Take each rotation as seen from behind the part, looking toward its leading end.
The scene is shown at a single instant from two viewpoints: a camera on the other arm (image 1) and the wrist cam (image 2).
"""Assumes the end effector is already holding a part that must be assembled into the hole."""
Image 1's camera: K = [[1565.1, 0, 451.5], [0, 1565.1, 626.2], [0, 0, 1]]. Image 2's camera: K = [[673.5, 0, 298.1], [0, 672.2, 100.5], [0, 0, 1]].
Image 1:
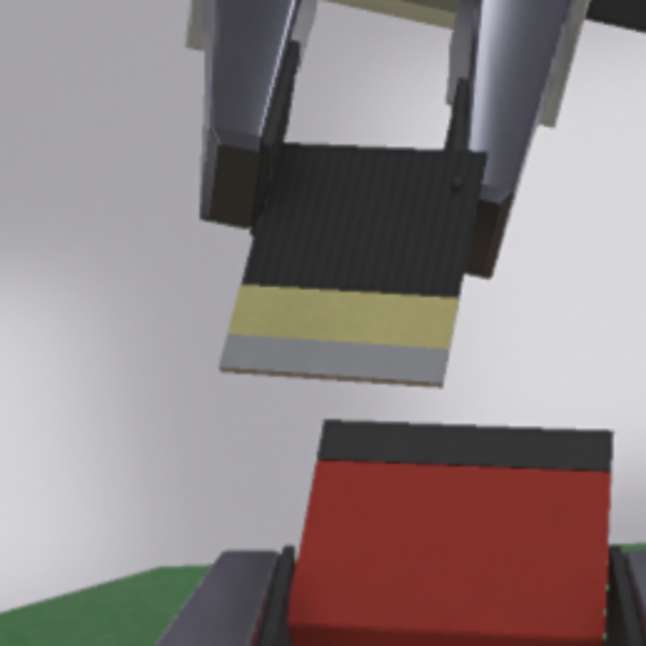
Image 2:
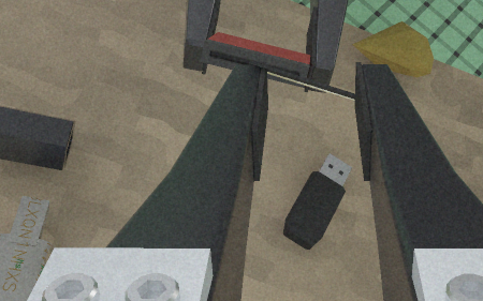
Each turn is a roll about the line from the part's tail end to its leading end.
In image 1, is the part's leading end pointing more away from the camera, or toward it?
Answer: toward
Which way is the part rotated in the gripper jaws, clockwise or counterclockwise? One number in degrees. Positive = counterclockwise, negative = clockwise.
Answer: -18
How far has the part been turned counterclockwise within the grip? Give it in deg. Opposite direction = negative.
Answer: -18
